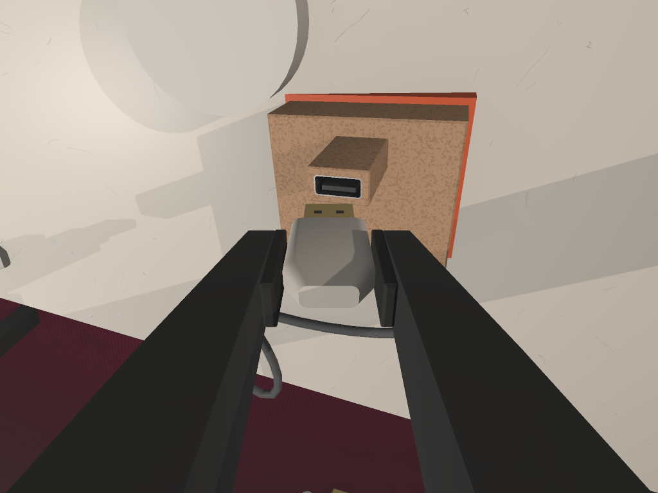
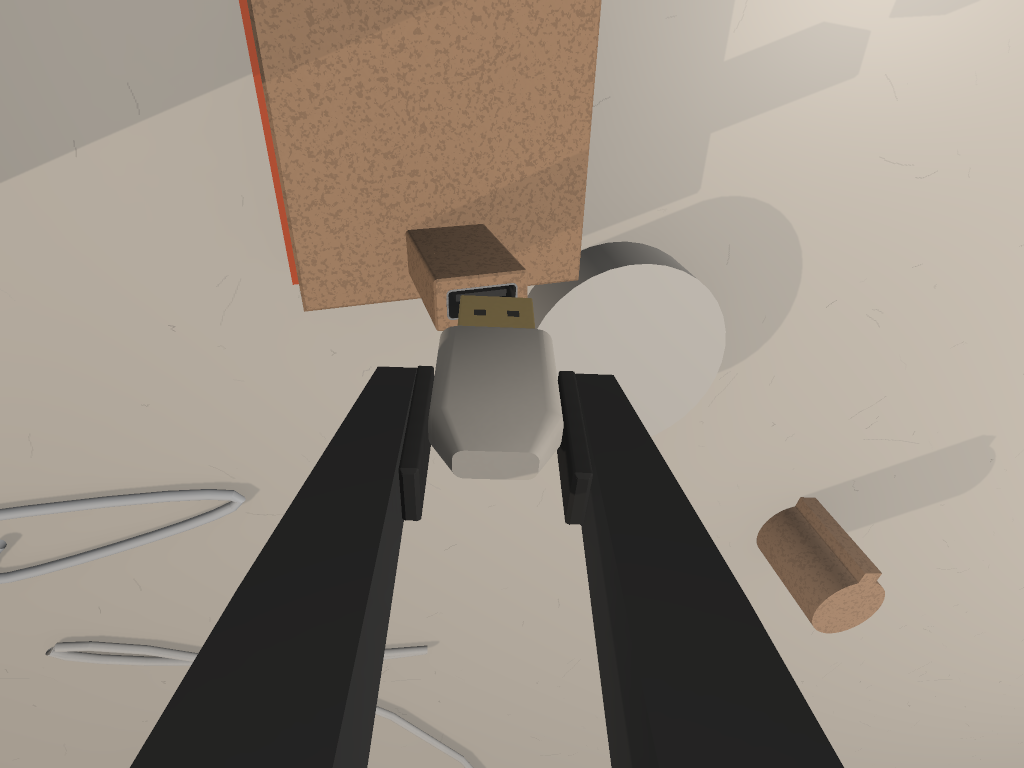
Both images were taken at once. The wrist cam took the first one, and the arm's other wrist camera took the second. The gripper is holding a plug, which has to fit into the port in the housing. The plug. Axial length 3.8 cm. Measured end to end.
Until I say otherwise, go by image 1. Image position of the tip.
(328, 211)
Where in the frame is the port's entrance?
(337, 186)
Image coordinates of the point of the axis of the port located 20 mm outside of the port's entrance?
(313, 221)
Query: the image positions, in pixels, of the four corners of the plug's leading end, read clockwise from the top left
(305, 203), (352, 203), (352, 219), (305, 219)
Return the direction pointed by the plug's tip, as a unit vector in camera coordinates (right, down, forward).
[0.00, -0.47, 0.88]
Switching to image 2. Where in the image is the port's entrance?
(482, 301)
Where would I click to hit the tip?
(496, 307)
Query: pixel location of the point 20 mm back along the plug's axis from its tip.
(495, 377)
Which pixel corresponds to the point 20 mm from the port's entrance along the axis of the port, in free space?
(517, 352)
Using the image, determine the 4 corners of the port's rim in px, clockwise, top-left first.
(448, 292), (515, 284), (515, 310), (449, 318)
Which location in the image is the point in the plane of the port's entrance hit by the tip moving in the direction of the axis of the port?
(481, 286)
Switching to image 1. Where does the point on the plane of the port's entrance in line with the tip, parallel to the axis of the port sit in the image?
(338, 196)
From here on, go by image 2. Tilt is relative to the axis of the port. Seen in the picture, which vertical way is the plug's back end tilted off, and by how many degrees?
Down, 4°
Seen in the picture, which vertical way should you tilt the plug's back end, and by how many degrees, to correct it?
Up, 4°
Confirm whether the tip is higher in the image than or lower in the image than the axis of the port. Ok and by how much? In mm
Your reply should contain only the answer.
2.9 mm higher
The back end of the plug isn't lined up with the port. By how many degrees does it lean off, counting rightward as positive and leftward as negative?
-17°
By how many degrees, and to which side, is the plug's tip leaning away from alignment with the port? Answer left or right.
17 degrees, right
